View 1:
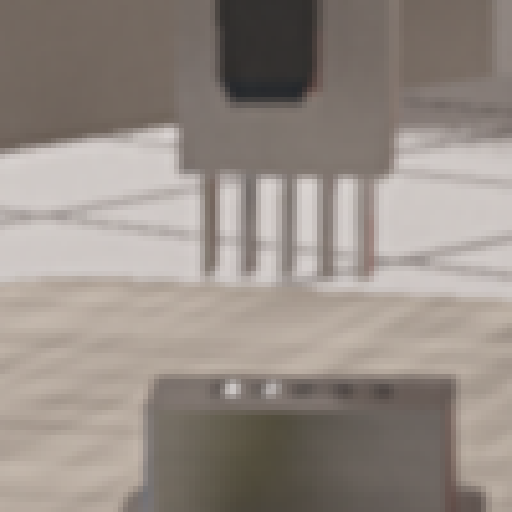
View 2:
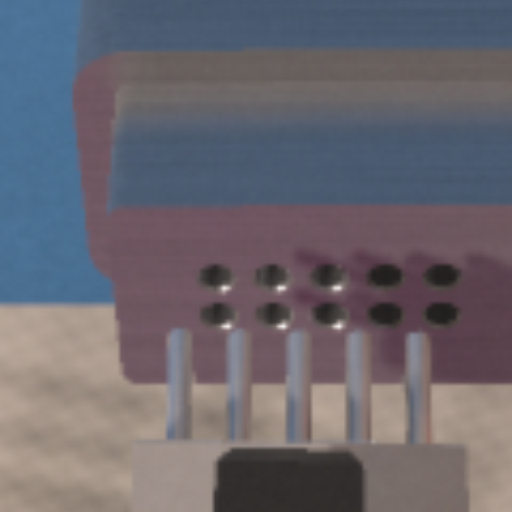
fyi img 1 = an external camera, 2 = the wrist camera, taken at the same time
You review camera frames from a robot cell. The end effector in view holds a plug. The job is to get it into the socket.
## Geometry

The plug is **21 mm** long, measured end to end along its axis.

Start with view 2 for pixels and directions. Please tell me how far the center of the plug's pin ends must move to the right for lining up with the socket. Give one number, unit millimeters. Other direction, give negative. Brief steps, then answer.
Tip at (299, 356), socket at (329, 297)
Gap along the axis ≈ 6.9 mm
Pushed straight in, it lands at (302, 240)
Its miss has a component of 28.6 px to the left
Scale that way ≈ 22.29 px/mm
Offset = 28.6 / 22.29 = 1.3 mm
Final answer: +1.3

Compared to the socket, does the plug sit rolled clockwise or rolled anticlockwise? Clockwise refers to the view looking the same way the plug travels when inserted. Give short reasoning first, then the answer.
Across its tip, its midline runs from (170, 354) to (427, 358)
Matched to the socket, that would run from (170, 358) to (428, 354)
So it's rolled about 3° clockwise
Final answer: clockwise

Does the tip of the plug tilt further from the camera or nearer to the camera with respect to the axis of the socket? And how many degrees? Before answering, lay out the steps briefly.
If it were straight, the plug would be seen about 49° from end-on
It's seen about 51° from end-on
Its rear end leans 51 - 49 = 2° further from the camera, so its tip points nearer to the camera
Final answer: nearer, 2°

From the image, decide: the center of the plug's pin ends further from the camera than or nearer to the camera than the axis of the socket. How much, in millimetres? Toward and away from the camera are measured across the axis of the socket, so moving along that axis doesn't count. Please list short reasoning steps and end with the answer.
View 2: tip at (299, 356), socket at (329, 297)
View 1: tip at (287, 274), socket at (302, 390)
Let g be the gap along the axis, d the offset away from view 2's camera, and s the offset to the right in view 2
s ≈ -1.3 mm
In view 2 it looks 2.6 mm out along the axis: 0.74 g + 0.68 d = 2.6
In view 1 it looks 7.5 mm out along the axis: 0.98 g - 0.19 d - 0.02 s = 7.5
Solving: g = 6.9 mm, d = -3.7 mm
Final answer: nearer, 3.7 mm
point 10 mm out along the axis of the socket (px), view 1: (301, 236)
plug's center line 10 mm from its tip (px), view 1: (288, 122)
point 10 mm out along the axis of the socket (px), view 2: (326, 467)
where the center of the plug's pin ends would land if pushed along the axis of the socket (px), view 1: (288, 379)

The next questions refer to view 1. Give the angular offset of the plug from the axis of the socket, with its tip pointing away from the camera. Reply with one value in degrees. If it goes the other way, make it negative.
+2
